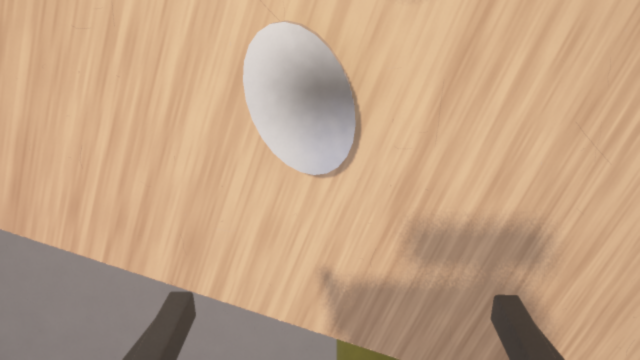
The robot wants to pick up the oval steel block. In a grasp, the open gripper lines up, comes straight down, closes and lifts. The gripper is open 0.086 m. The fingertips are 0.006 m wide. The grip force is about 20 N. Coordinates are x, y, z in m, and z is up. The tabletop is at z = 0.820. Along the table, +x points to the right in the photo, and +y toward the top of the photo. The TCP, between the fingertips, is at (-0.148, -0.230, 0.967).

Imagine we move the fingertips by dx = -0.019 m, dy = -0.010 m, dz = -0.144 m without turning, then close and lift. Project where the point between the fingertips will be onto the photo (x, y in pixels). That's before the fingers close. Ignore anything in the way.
(307, 167)

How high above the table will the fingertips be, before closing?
0.003 m

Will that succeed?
No

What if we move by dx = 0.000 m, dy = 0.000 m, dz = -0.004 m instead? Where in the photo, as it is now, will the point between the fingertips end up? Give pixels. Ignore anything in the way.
(341, 298)

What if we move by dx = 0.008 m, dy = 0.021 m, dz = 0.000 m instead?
(373, 243)
